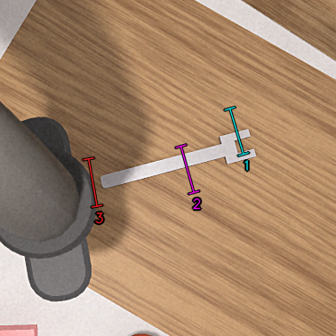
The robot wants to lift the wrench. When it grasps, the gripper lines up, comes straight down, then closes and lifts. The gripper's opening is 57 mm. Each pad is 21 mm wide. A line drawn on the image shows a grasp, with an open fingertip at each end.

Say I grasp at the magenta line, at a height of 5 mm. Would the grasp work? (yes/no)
yes
